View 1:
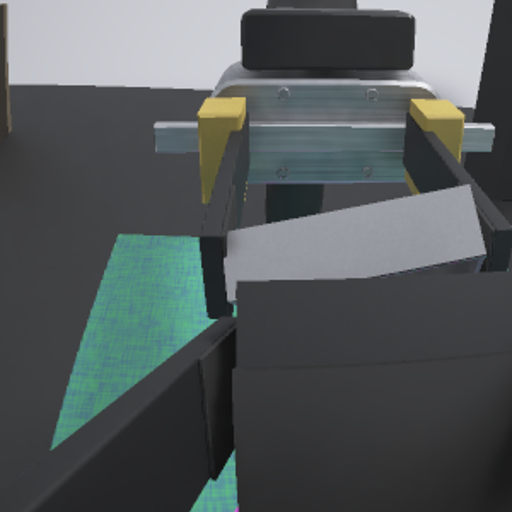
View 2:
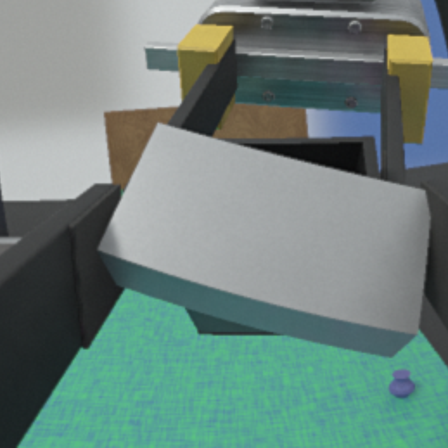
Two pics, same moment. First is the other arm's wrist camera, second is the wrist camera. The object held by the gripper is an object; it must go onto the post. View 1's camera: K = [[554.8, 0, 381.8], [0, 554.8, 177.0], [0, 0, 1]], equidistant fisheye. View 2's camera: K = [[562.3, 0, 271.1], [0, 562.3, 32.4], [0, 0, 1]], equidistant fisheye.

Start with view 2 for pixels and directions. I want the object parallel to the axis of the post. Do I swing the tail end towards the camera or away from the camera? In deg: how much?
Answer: Towards, 4 degrees
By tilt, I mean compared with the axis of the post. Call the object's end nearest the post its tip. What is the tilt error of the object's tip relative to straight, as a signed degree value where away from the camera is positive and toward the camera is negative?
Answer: -4°
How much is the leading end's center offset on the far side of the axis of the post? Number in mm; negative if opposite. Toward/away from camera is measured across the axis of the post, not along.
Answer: -20.1
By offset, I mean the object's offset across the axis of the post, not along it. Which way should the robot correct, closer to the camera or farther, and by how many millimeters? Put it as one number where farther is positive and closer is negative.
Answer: +20.1 mm
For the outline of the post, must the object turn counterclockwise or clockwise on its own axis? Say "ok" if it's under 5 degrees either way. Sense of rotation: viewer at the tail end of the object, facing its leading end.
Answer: Counterclockwise
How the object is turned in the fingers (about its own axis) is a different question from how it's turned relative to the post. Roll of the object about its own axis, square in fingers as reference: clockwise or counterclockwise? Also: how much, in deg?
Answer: Clockwise, 15 degrees
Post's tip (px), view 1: (377, 296)
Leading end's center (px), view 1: (363, 292)
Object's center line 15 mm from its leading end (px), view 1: (352, 229)
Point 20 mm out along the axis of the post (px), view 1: (368, 199)
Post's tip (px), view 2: (268, 185)
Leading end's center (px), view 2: (267, 260)
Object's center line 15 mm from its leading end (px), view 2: (275, 225)
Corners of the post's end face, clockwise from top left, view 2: (161, 138), (374, 135), (387, 232), (151, 235)
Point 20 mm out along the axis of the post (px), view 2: (267, 137)
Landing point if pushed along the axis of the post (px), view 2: (268, 270)
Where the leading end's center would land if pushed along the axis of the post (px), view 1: (365, 319)
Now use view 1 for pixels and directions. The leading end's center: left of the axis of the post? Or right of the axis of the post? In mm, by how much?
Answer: Left, 2.8 mm
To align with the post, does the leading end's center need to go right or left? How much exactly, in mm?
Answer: Right, 2.8 mm
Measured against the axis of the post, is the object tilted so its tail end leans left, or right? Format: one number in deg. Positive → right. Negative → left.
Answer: -5
